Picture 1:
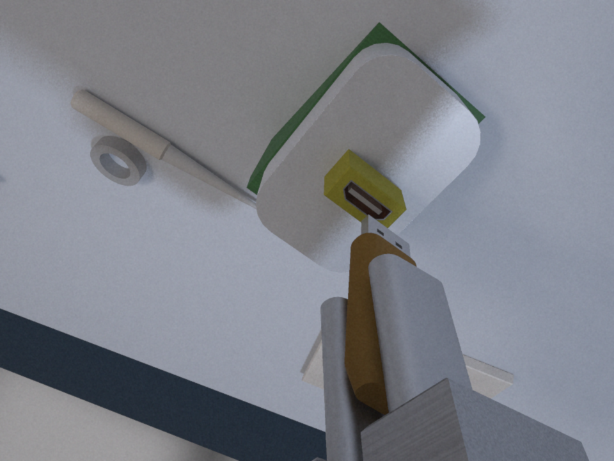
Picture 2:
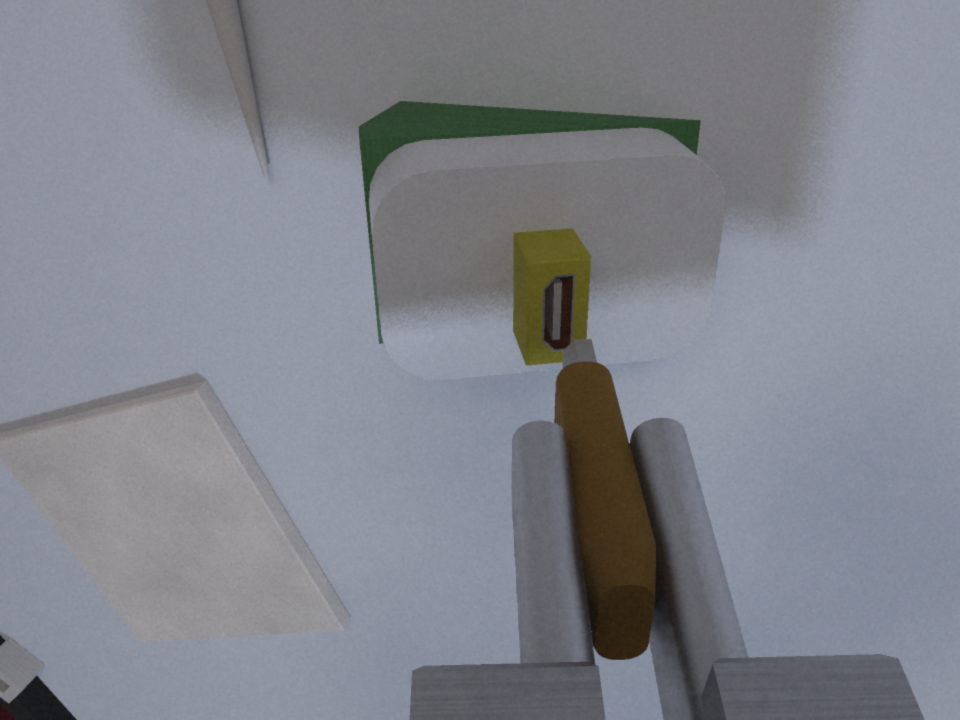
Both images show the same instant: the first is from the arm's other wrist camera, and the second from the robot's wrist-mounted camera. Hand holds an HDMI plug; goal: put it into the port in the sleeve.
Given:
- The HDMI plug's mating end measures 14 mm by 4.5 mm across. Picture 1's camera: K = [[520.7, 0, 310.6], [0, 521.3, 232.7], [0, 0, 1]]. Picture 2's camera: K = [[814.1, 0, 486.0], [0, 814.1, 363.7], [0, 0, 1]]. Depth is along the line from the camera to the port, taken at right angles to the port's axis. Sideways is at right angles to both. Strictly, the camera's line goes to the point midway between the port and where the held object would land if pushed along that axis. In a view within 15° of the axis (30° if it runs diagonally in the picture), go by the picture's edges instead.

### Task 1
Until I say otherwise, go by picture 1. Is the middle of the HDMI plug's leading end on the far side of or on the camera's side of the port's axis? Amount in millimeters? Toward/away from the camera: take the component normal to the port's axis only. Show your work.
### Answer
Picture 1: leading end at (383,234), port at (365,202)
Picture 2: leading end at (575,374), port at (558,314)
Let g be the gap along the axis, d the offset away from picture 1's camera, and s the offset to the right in picture 1
s ≈ 3.5 mm
In picture 1 it looks 8.5 mm out along the axis: 0.44 g + 0.9 d - 0.02 s = 8.5
In picture 2 it looks -1.8 mm across the axis (right is positive): -0.91 d + 0.41 s = -1.8
Solving: g = 12.2 mm, d = 3.6 mm
Answer: Far side, 3.6 mm
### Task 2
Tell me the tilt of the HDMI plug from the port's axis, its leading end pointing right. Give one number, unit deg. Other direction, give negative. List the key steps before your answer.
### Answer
Leading end at (383,234)
10 mm back along its center line: (383,258)
If it were straight, that would be at (386,254)
The difference has a component of 3.3 px left
At about 4.18 px/mm, that's 3.3 / 4.18 = 0.8 mm
Its rear end leans asin(0.8 / 10) = 5° that way, so its leading end points right
Answer: 5
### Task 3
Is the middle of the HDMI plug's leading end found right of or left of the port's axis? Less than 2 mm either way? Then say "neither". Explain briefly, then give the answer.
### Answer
Leading end at (383,234), port at (365,202)
Gap along the axis ≈ 12.3 mm
Pushed straight in, it lands at (379,212)
Its miss has a component of 12.7 px right
Scale that way ≈ 3.64 px/mm
Offset = 12.7 / 3.64 = 3.5 mm
Answer: Right
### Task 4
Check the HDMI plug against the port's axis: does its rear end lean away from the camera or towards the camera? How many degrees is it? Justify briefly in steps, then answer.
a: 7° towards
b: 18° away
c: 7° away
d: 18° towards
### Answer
If it were straight, the HDMI plug would be seen about 30° from end-on
It's seen about 37° from end-on
Its rear end leans 37 - 30 = 7° away from the camera, so its leading end points towards the camera
Answer: c
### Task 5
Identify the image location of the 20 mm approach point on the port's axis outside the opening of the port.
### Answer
(369,239)
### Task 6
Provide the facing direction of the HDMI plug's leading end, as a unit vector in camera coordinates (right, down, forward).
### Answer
[0.09, -0.59, 0.80]
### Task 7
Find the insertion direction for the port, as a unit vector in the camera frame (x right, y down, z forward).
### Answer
[0.04, -0.49, 0.87]
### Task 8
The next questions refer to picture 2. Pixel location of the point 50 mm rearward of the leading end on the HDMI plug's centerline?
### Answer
(623,618)
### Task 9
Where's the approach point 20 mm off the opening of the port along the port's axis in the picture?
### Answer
(587,373)
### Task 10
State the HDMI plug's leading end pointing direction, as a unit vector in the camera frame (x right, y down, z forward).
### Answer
[-0.02, -0.55, 0.84]
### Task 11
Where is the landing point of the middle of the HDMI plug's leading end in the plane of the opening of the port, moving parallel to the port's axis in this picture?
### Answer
(558,338)
